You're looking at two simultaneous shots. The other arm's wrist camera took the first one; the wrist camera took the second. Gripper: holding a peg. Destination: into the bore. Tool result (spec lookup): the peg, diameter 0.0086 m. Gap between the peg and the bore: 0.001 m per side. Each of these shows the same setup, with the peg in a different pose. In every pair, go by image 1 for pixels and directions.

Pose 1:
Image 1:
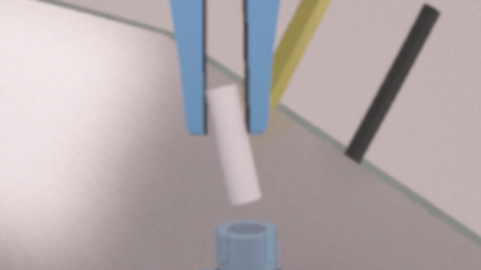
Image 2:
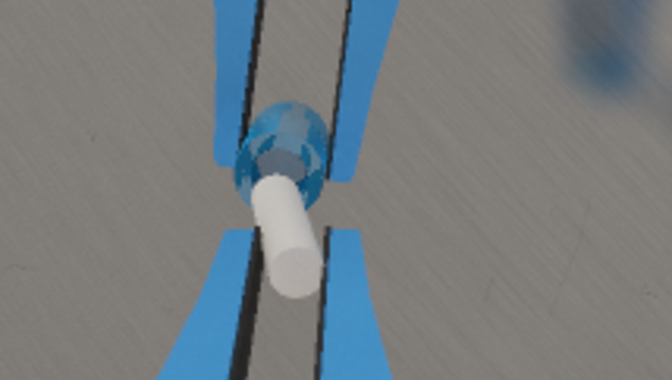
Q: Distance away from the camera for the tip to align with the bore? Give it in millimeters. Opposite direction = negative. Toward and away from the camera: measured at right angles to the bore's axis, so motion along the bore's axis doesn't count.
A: -1.6
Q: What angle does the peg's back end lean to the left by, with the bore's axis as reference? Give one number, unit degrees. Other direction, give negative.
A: 11
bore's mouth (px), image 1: [246, 228]

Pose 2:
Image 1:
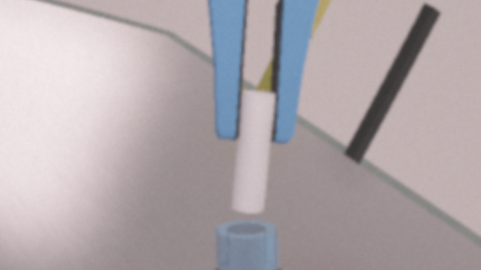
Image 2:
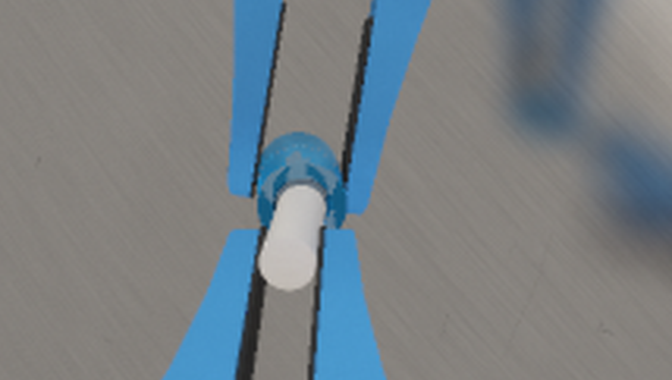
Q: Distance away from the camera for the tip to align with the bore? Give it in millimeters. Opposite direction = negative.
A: 1.3
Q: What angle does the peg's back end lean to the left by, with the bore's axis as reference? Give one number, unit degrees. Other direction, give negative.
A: -6
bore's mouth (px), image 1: [246, 228]

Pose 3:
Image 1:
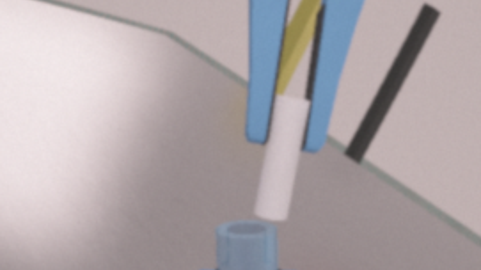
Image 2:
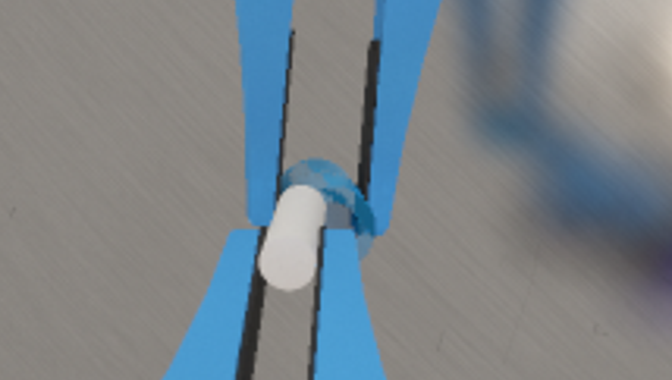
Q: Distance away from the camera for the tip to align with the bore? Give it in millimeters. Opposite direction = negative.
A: 5.5
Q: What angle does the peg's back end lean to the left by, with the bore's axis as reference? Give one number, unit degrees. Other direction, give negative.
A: -11
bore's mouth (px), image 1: [246, 228]
